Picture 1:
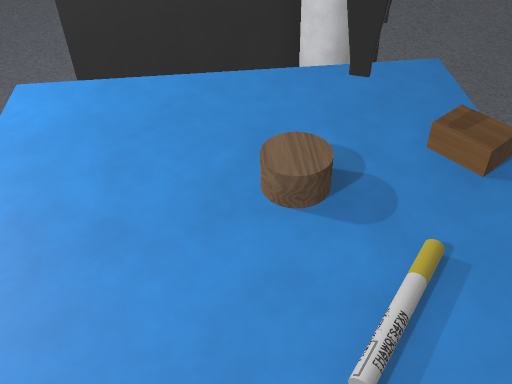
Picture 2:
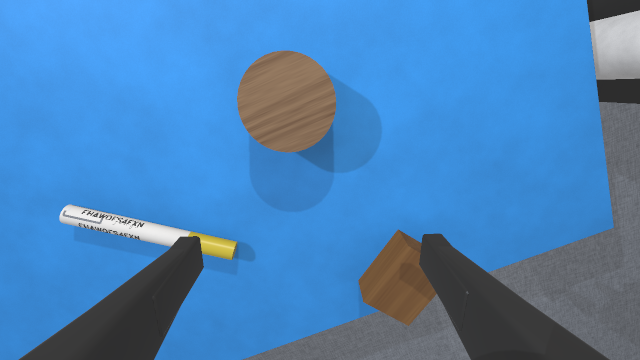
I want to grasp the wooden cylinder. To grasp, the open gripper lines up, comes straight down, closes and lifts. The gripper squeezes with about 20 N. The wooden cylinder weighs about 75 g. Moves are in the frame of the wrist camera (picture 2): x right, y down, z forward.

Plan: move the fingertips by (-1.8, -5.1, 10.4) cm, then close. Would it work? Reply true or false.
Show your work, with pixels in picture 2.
Open fingertips: (233, 148) and (348, 148)
Their height above the table: 2.3 cm
Way in: clear.
The fingers overlap it by 1.5 cm from their tips.
They meet a corner or a slope.
That's too steep for friction to hold.
Answer: false
